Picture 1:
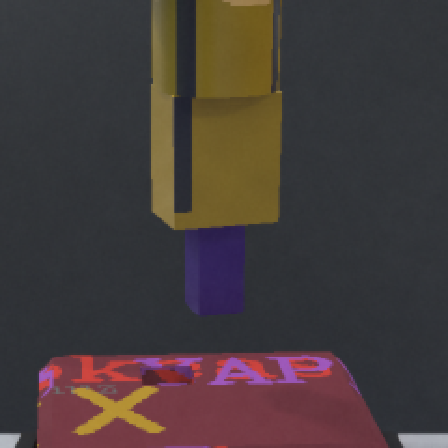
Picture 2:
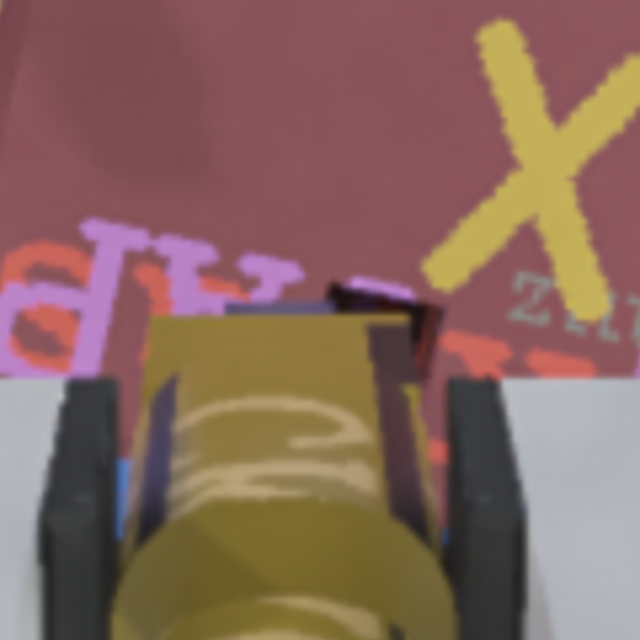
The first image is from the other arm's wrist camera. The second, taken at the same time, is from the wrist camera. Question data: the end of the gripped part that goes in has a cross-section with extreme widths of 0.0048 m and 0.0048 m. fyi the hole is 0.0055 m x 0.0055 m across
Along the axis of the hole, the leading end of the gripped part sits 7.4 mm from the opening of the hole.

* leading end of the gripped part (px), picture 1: [213, 308]
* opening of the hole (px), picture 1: [167, 374]
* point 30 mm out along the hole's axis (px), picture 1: [168, 80]
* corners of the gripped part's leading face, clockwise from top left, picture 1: [184, 303], [228, 299], [243, 312], [198, 317]
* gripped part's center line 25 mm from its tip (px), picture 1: [216, 55]
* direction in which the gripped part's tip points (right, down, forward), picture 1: [-0.01, 0.90, 0.43]
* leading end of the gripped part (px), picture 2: [278, 352]
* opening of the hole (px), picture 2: [374, 351]
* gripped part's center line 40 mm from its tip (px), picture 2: [283, 621]
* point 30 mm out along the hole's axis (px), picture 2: [390, 529]
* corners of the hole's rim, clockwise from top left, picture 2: [329, 281], [445, 307], [418, 420], [303, 395]
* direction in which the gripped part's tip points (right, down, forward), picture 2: [0.01, -0.29, 0.96]
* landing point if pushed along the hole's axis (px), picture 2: [278, 315]
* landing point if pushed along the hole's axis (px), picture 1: [212, 375]
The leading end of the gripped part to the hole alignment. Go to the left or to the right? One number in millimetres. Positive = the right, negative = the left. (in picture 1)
-4.7
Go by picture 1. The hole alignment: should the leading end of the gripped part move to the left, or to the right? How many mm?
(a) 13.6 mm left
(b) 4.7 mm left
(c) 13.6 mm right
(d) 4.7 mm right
b
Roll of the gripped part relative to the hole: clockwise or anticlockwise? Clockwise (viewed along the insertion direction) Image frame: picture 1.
anticlockwise
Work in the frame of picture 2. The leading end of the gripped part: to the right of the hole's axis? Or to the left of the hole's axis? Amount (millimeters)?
left, 4.4 mm
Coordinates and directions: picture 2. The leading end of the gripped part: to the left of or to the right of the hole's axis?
left
